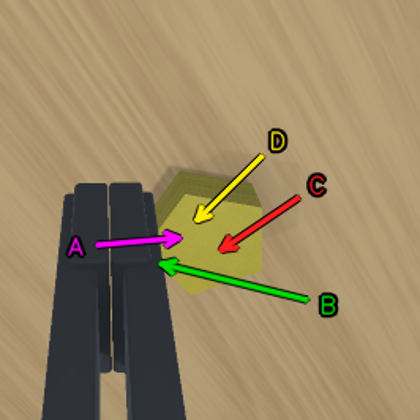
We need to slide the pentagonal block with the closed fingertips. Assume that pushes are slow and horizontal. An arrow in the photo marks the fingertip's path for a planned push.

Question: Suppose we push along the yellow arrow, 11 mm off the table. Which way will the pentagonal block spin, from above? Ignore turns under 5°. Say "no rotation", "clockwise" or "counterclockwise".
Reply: counterclockwise
